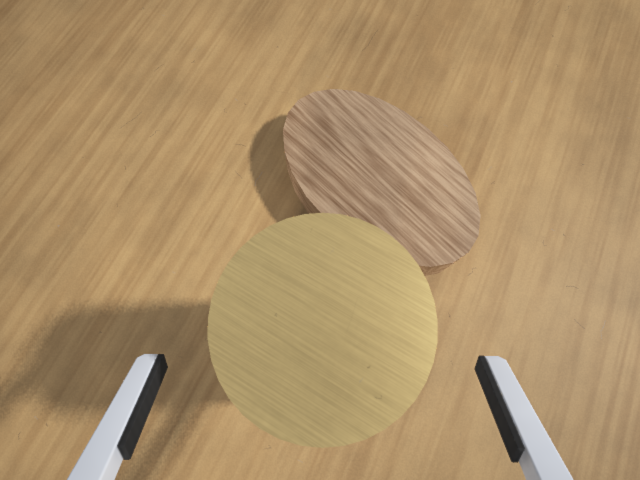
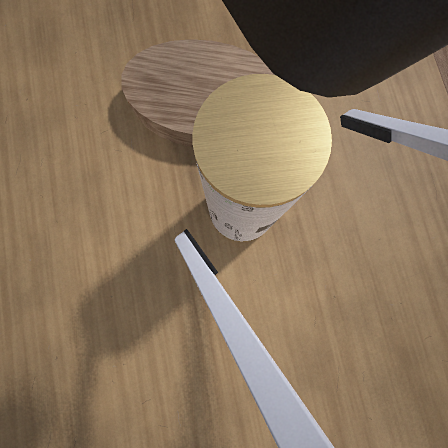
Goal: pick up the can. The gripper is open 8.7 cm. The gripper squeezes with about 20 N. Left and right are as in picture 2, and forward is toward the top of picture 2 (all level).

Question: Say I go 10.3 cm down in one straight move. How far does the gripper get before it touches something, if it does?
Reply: About 9.1 cm
